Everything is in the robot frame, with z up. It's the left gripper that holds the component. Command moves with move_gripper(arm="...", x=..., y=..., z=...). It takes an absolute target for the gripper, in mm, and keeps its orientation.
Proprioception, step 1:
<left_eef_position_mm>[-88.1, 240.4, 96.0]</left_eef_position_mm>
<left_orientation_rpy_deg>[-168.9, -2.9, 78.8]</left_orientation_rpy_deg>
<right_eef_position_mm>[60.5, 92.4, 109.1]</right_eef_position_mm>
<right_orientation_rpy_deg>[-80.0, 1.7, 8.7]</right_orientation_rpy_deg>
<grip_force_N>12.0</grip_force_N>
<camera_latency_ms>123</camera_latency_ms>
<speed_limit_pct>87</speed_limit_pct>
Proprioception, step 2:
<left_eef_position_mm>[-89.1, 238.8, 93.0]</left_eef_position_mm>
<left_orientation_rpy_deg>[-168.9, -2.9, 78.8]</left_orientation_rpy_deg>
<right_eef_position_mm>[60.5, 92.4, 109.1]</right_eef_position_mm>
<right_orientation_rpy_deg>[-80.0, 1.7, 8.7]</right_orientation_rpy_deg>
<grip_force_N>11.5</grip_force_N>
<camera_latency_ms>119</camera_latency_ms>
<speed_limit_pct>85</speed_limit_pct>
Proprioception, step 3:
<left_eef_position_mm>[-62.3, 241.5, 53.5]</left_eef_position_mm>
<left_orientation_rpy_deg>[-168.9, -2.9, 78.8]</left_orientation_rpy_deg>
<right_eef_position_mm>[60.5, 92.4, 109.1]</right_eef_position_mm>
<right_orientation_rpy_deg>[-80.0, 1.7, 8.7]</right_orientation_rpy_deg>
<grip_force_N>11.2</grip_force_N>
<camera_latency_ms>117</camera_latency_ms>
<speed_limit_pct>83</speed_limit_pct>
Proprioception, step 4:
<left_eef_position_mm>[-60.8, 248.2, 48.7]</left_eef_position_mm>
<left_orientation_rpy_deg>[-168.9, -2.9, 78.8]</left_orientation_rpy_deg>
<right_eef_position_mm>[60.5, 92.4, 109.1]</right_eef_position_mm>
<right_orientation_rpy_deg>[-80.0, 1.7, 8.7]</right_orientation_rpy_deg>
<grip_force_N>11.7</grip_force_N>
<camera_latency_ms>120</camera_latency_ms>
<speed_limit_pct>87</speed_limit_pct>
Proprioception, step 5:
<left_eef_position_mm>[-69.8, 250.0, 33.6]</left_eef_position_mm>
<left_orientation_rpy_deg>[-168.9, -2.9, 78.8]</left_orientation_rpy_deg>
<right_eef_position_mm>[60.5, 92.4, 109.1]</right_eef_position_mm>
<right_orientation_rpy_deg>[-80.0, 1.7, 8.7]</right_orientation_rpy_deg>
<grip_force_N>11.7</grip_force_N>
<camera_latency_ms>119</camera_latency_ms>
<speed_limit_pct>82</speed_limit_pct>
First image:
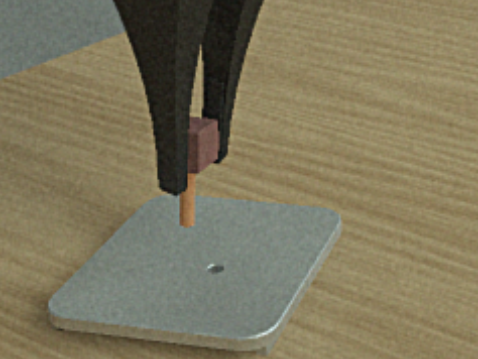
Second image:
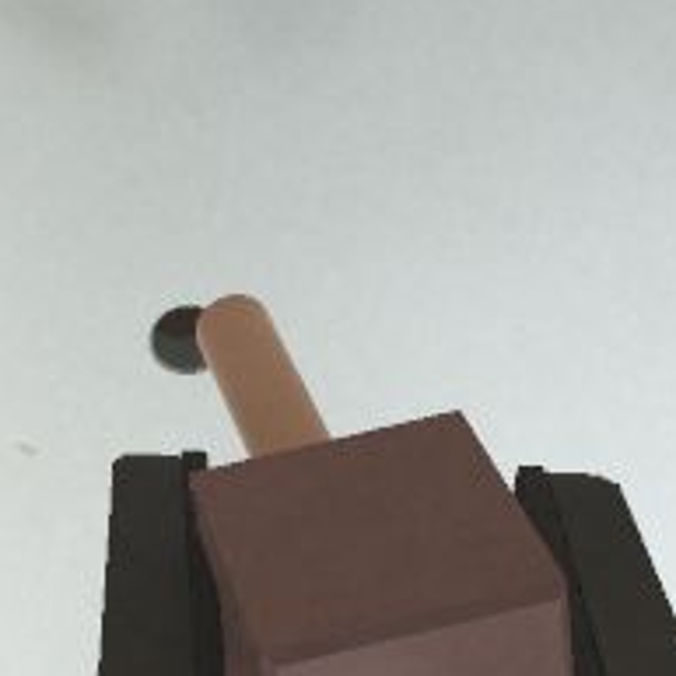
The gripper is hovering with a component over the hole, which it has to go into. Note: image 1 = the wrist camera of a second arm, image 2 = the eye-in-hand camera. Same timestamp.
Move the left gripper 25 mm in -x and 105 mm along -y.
move_gripper(arm="left", x=-94.8, y=145.0, z=33.6)

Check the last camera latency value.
119 ms

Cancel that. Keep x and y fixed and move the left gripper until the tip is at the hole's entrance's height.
move_gripper(arm="left", x=-69.8, y=250.0, z=21.6)

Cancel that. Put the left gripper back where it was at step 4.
move_gripper(arm="left", x=-60.8, y=248.2, z=48.7)
